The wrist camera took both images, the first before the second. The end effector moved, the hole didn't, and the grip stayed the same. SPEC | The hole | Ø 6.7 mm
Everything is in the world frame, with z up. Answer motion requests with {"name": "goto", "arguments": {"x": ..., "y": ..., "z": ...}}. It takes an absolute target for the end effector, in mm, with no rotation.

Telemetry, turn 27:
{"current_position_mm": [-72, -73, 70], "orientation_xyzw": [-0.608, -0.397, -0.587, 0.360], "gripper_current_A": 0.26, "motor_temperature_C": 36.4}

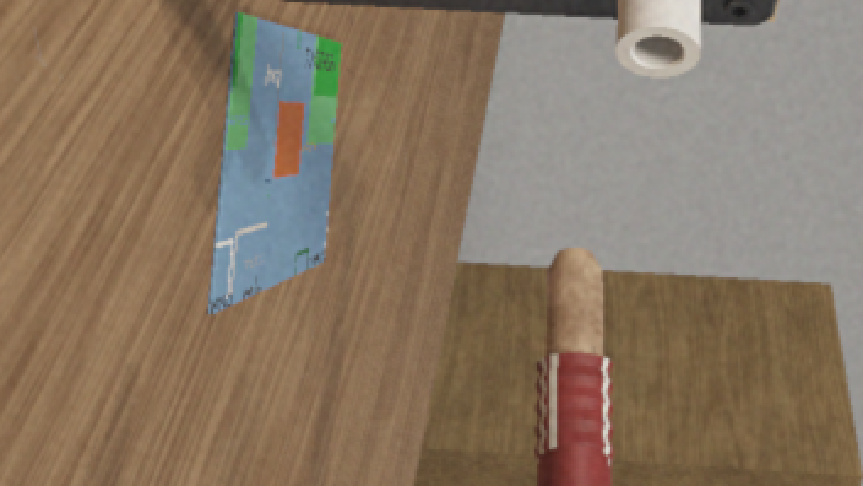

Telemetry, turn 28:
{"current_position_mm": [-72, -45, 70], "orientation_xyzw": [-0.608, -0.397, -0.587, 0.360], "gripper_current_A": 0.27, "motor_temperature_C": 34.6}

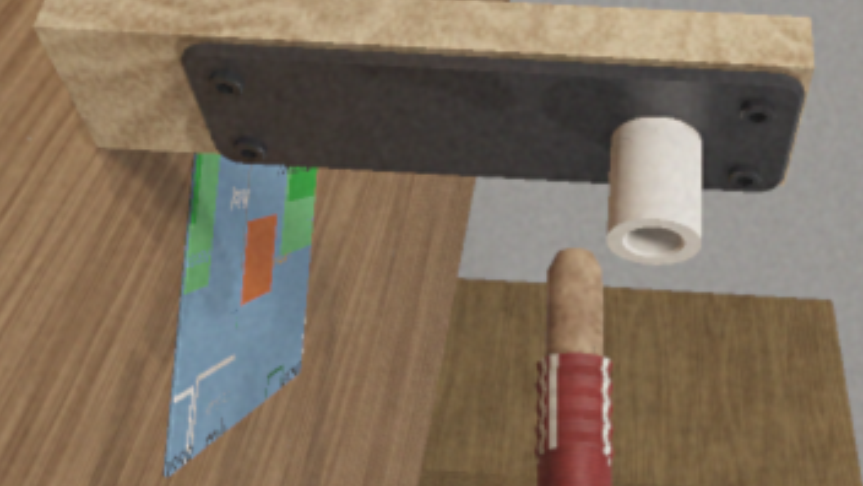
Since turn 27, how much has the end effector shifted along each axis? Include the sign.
[0, 28, 0]
